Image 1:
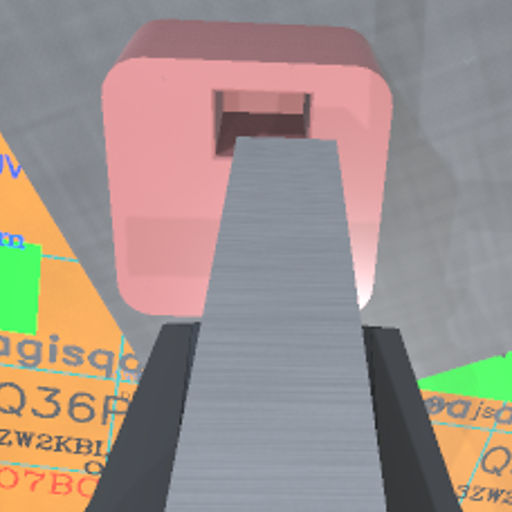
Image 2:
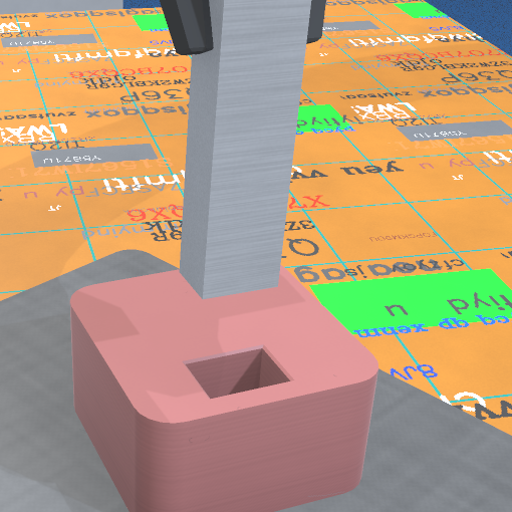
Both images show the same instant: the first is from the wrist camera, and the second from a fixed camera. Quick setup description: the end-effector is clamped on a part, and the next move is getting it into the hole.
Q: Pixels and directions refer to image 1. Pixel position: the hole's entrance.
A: (262, 126)
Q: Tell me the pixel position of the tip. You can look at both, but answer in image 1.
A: (286, 170)
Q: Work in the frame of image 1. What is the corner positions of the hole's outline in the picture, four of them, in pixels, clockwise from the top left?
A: (214, 90), (311, 94), (307, 159), (214, 156)
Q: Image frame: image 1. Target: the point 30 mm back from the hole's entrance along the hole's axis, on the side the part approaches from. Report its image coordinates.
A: (260, 172)
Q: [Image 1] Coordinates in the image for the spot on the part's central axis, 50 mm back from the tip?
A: (282, 291)
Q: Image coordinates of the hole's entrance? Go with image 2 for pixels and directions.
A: (237, 370)
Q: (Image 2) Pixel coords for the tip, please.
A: (228, 279)
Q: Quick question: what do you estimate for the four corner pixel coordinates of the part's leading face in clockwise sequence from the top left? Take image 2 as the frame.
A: (179, 272), (252, 260), (277, 286), (202, 299)
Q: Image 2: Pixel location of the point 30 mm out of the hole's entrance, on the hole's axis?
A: (243, 281)
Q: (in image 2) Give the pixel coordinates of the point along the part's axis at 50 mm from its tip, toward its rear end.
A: (243, 100)
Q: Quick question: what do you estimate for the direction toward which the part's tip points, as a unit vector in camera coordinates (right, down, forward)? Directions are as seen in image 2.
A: [-0.04, 0.84, 0.55]
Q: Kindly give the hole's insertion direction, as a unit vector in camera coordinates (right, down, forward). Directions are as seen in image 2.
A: [-0.01, 0.83, 0.55]
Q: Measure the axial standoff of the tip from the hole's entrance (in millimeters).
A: 32.8 mm
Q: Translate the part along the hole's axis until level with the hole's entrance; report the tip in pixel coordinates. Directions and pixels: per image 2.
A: (222, 378)
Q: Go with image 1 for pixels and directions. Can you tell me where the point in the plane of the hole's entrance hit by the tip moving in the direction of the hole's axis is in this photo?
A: (284, 119)
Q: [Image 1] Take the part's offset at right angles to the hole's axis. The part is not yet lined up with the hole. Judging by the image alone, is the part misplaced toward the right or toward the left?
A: Toward the right
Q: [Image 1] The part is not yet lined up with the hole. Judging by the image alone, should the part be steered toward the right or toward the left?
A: Toward the left
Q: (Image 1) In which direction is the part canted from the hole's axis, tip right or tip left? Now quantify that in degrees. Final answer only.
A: right, 1 degree
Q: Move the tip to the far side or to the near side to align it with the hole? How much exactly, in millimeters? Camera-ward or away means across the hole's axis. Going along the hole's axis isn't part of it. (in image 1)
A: far side, 2.0 mm
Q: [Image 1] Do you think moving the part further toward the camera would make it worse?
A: Yes
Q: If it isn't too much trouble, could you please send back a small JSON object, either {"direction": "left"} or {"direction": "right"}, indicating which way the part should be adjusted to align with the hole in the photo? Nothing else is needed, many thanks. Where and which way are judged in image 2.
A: {"direction": "right"}
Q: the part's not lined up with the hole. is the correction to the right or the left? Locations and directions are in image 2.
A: to the right
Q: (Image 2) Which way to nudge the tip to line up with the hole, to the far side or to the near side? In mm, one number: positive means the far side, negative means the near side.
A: 4.5
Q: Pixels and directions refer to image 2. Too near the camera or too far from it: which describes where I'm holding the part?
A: Too near the camera.
